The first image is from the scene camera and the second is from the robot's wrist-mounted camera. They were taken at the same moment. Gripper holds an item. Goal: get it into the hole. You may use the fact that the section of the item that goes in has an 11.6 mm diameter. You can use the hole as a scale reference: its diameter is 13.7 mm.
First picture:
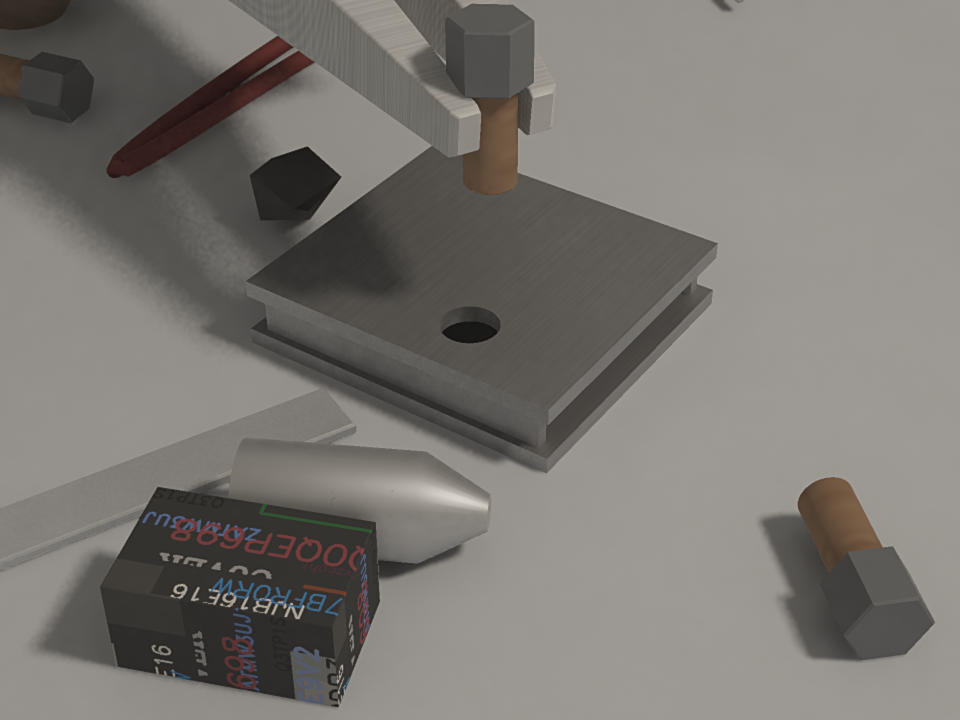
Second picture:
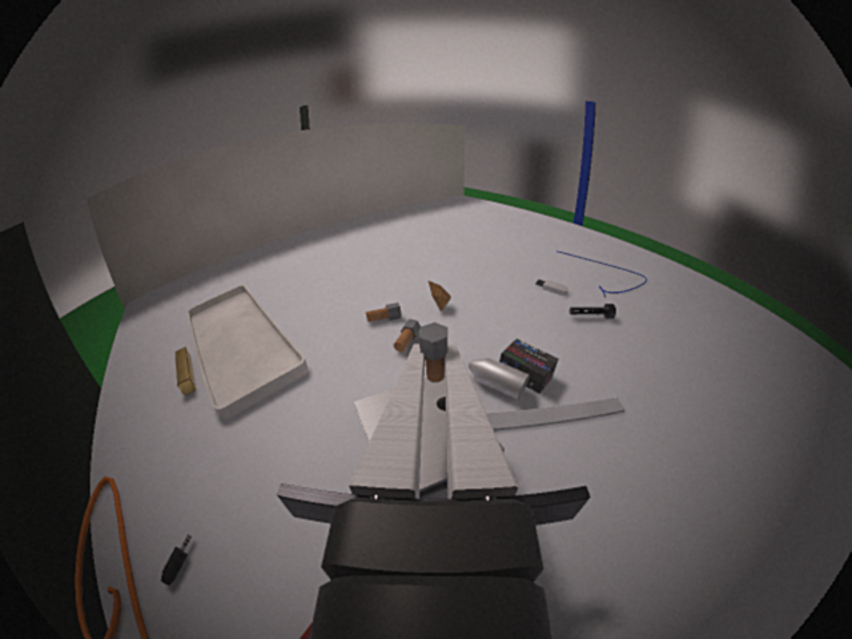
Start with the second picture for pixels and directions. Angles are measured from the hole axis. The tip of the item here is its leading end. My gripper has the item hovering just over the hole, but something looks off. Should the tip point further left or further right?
Further left.
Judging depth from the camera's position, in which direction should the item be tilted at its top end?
Away from the camera's position
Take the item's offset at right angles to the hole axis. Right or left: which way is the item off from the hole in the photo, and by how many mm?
Left, 7.3 mm
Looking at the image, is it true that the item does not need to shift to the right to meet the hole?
No
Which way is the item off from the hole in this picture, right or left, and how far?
Left, 7.3 mm
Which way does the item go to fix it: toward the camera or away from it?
Away from the camera, 4.3 mm.
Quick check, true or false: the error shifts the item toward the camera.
True
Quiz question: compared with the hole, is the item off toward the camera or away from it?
Toward it
